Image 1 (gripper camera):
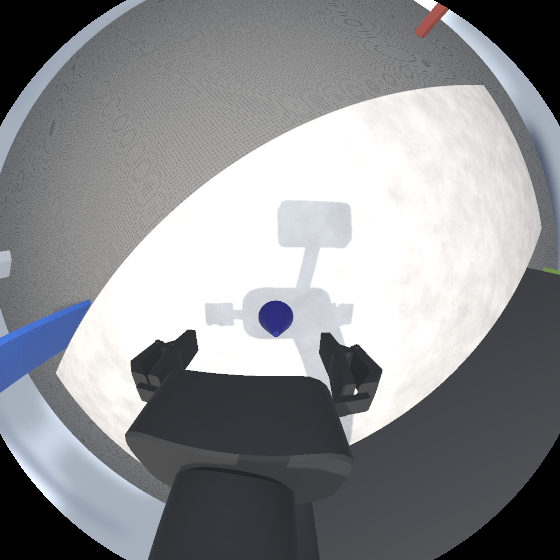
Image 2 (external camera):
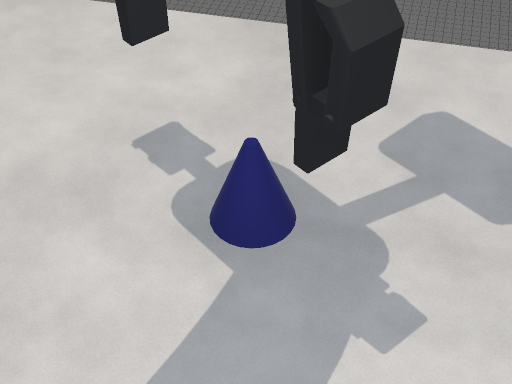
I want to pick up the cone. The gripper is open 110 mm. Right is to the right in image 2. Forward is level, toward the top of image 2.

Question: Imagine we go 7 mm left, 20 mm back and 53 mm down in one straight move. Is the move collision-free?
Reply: Yes.
